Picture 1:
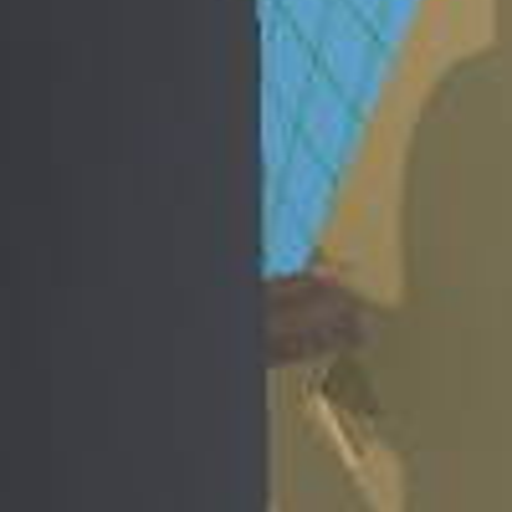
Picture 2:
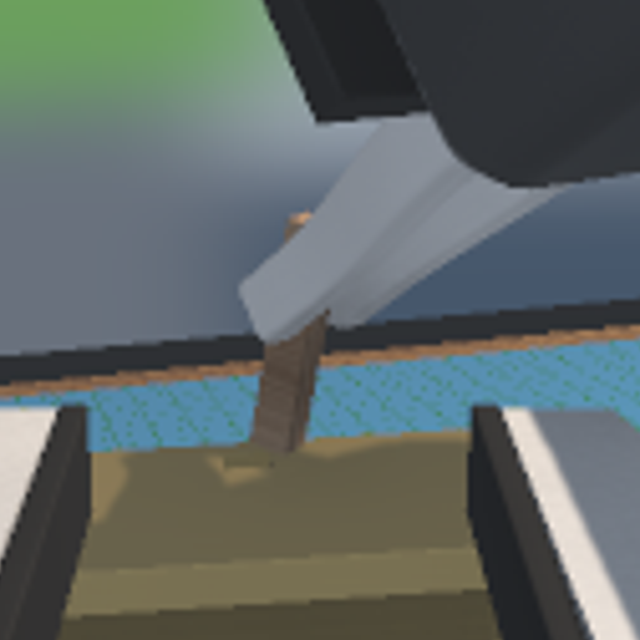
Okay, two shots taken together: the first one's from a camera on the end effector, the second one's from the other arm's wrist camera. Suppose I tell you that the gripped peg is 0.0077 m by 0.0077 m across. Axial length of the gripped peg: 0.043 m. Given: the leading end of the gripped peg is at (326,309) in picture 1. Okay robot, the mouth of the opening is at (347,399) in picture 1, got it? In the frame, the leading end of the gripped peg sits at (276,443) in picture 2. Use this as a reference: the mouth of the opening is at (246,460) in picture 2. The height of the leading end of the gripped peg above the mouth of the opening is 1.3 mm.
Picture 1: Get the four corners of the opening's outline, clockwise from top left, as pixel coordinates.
(341,334), (380,410), (352,464), (315,389)
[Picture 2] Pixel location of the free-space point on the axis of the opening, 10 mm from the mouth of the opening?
(243,407)
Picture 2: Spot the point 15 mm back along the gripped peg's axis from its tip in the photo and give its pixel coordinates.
(290,369)
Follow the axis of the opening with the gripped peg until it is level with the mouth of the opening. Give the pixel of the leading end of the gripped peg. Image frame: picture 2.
(277,449)
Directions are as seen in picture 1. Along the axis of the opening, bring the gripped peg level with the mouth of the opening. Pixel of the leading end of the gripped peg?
(338,307)
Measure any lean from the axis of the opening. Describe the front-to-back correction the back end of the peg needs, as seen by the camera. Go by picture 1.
Leaning away from the camera
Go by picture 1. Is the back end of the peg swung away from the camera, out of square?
No
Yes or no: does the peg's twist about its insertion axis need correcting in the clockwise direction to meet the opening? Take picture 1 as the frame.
No
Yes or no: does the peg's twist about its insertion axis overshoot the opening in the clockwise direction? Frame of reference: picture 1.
Yes
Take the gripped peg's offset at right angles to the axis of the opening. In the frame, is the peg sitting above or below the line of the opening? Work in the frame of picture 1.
Above
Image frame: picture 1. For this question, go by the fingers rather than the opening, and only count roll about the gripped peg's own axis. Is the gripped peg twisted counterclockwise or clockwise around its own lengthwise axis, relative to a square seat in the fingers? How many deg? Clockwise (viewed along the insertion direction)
Can't tell exactly from this view: somewhere between 1° counterclockwise and 29° counterclockwise. A closer look or another angle would help.
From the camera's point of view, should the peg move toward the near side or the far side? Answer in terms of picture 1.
Toward the far side.
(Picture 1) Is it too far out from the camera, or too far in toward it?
Too far in toward the camera, 1.9 mm.
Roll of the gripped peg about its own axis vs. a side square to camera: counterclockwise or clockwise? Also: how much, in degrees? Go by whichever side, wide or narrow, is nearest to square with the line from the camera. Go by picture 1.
Can't tell exactly from this view: somewhere between 12° clockwise and 17° counterclockwise. A closer look or another angle would help.
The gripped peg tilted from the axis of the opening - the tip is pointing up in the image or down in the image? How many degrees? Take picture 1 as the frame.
2° up
